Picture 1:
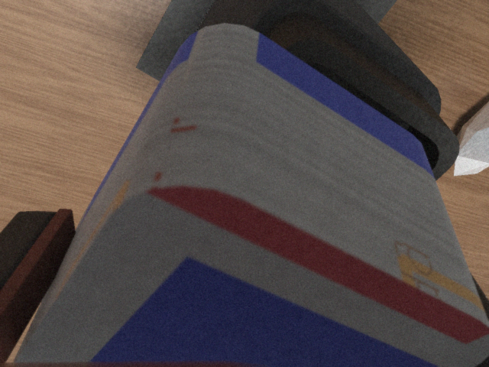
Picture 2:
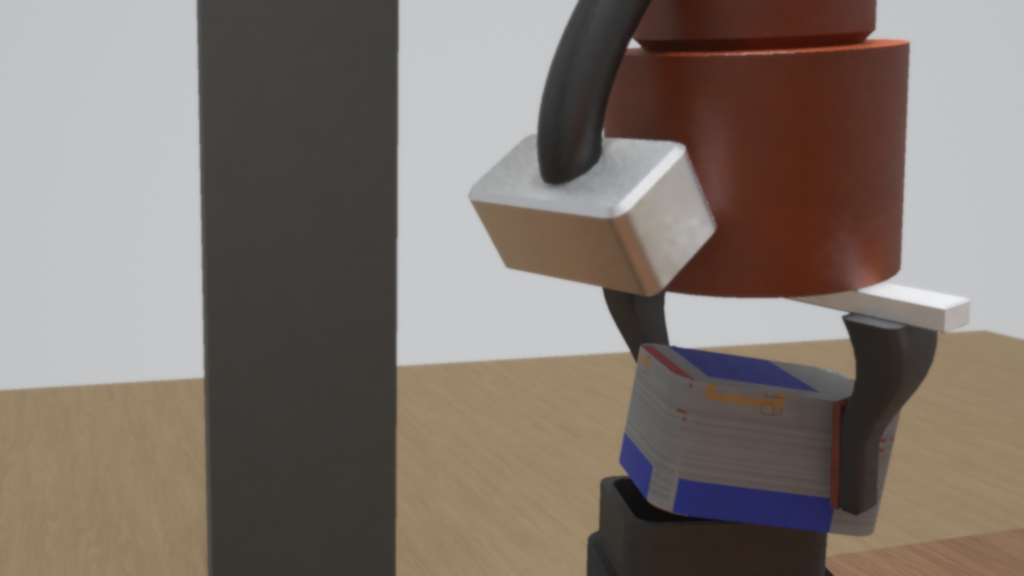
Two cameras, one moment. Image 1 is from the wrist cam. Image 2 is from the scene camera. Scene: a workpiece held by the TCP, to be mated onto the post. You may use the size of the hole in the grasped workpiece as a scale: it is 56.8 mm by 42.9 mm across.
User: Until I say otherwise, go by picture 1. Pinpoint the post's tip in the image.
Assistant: (298, 197)

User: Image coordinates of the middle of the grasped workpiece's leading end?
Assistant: (235, 201)

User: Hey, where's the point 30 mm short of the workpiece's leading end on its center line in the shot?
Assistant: (217, 353)

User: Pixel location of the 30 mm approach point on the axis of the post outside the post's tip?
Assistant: (321, 322)

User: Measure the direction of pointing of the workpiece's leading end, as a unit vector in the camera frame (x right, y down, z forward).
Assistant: [0.07, -0.67, 0.74]

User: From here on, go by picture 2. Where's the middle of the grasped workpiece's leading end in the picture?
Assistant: (740, 495)

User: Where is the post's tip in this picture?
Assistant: (709, 497)

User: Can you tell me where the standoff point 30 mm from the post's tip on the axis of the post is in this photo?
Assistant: (714, 390)

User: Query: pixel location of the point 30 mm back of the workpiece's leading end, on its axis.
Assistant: (763, 385)

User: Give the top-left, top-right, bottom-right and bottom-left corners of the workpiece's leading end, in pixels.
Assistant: (612, 455), (812, 480), (885, 540), (655, 512)

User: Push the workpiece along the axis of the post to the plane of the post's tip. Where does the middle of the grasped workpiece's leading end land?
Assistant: (740, 512)

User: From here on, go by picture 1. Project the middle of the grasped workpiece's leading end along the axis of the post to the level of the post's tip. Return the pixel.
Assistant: (235, 186)

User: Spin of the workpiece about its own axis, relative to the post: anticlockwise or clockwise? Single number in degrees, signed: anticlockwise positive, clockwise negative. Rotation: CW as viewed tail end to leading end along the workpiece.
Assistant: +1

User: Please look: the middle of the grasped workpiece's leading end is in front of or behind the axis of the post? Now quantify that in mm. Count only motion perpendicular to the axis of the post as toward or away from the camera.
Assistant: In front, 4.2 mm

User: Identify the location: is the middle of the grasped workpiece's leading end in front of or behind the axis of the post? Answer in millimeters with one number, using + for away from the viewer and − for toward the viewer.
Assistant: -4.2

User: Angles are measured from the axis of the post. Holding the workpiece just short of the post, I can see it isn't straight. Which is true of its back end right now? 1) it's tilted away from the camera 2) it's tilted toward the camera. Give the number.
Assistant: 1

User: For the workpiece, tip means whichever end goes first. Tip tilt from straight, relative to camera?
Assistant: 6° toward the camera.

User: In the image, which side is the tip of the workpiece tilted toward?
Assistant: Right

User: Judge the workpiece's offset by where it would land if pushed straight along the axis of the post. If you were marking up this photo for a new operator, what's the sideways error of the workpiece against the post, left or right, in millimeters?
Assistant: Left, 12.1 mm

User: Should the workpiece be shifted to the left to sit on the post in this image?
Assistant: No

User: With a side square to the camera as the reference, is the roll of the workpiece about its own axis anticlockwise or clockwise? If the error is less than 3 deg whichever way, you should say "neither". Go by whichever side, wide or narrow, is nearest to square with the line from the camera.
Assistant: Clockwise

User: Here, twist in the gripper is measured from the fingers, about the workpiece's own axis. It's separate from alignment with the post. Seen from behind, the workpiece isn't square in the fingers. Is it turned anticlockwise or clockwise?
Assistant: clockwise

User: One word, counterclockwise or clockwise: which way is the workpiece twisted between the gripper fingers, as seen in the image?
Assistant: clockwise

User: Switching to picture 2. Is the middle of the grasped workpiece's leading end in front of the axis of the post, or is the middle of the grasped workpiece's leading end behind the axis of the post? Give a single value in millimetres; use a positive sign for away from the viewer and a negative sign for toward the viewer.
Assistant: -10.0

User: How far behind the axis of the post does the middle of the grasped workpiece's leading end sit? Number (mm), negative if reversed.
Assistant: -10.0
